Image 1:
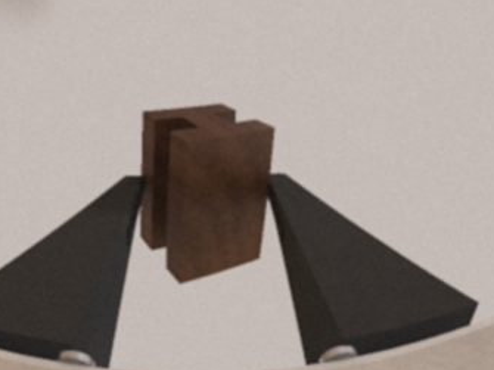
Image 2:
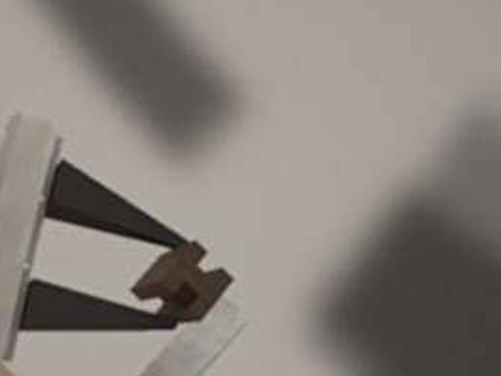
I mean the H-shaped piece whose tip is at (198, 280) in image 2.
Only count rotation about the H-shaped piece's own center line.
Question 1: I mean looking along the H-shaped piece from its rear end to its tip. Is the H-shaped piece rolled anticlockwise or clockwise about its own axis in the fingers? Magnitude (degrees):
anticlockwise, 30°
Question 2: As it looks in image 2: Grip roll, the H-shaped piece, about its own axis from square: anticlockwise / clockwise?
clockwise
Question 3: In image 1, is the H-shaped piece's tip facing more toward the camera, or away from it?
away
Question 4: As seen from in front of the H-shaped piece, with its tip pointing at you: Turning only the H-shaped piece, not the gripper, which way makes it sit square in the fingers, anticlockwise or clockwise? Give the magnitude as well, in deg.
anticlockwise, 30°
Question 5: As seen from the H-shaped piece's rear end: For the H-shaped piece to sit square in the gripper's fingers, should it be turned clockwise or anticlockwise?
clockwise
